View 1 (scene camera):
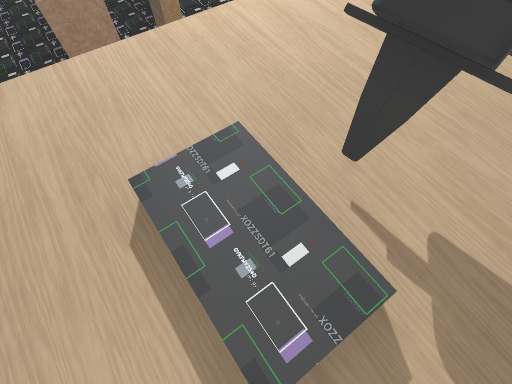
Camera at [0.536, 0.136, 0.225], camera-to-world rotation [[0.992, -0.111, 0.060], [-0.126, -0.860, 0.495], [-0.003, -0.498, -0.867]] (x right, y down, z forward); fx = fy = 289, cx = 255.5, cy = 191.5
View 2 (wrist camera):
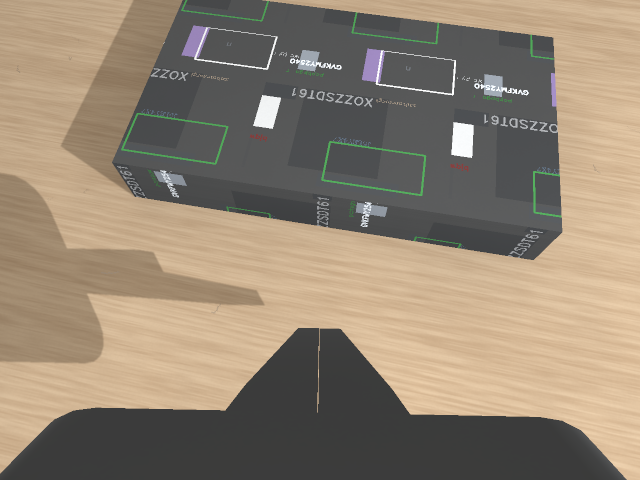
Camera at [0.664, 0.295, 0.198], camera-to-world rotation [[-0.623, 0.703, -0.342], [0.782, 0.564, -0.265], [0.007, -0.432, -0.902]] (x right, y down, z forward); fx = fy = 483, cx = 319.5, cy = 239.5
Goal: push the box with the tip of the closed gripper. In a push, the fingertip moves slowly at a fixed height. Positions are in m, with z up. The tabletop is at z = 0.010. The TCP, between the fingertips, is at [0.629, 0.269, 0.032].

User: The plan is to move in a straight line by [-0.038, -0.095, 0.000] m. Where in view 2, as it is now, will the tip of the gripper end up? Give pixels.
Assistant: [200, 129]

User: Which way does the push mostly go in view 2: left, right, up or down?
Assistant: up

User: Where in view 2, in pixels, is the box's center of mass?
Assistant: [347, 115]

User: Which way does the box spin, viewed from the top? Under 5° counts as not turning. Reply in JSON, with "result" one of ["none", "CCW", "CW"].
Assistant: {"result": "CW"}
